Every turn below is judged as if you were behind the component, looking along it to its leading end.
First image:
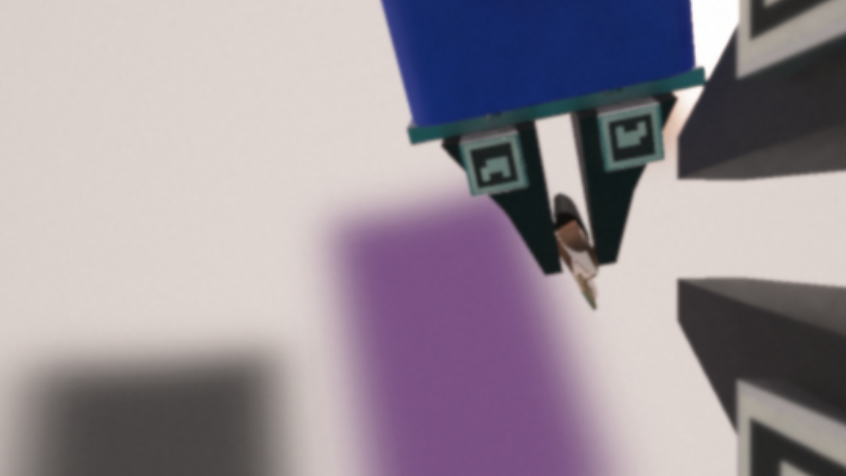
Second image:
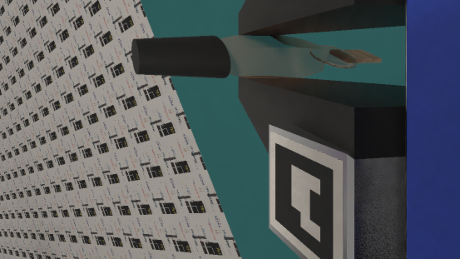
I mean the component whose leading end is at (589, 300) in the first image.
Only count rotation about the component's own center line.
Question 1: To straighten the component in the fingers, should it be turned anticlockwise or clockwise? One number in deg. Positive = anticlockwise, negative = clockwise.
21
